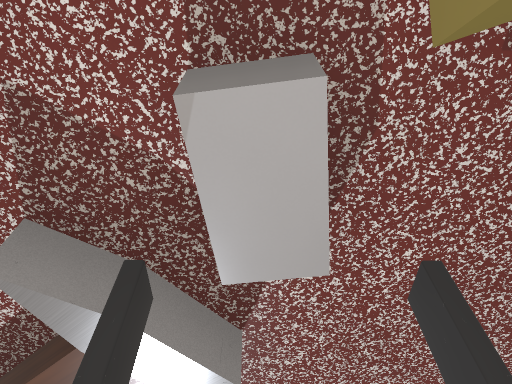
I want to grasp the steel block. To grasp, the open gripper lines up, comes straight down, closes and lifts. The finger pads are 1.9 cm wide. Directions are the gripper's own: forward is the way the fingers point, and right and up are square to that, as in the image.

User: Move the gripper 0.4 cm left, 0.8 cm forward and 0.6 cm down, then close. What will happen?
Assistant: The fingers miss it, and close on air.

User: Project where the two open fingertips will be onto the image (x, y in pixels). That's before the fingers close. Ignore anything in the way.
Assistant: [147, 273] and [390, 273]

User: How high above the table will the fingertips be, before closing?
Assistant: 2.9 cm

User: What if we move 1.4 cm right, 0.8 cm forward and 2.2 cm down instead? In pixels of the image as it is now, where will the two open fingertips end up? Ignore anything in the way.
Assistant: [201, 303] and [426, 303]
